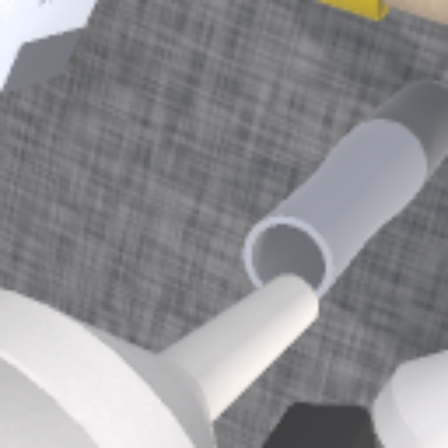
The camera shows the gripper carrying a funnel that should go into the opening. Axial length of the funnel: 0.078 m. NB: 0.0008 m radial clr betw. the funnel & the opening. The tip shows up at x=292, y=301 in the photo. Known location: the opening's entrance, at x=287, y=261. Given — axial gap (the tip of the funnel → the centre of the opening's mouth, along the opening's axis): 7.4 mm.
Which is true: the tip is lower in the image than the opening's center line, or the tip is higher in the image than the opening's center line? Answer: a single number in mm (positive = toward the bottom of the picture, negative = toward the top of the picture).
+3.8
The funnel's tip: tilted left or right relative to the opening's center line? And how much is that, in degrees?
Right, 6°
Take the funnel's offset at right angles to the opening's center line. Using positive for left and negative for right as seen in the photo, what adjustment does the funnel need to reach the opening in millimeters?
+2.9 mm
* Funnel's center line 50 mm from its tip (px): x=124, y=436
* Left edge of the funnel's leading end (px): x=267, y=298
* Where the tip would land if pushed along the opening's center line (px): x=306, y=284
